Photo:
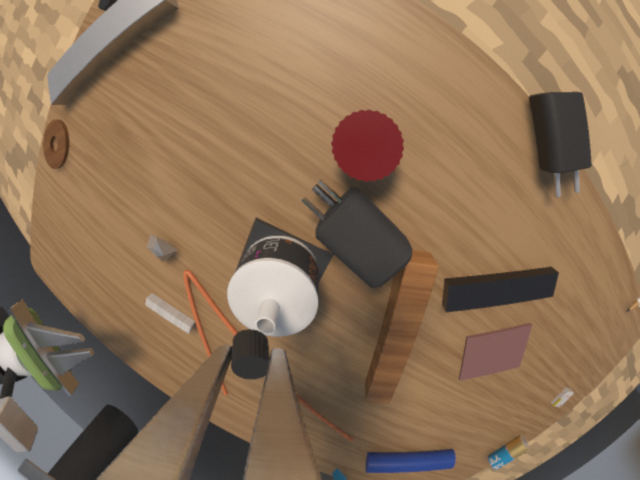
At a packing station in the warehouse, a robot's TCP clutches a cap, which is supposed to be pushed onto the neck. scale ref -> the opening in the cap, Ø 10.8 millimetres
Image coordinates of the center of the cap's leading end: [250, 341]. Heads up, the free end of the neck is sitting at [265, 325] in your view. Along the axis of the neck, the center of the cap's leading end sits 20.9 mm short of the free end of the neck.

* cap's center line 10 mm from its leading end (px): [250, 360]
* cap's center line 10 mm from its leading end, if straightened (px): [245, 358]
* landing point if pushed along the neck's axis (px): [259, 312]

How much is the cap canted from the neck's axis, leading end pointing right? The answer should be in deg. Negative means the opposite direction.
-12

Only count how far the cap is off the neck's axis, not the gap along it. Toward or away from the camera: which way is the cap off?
Toward the camera

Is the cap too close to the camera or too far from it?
Too close
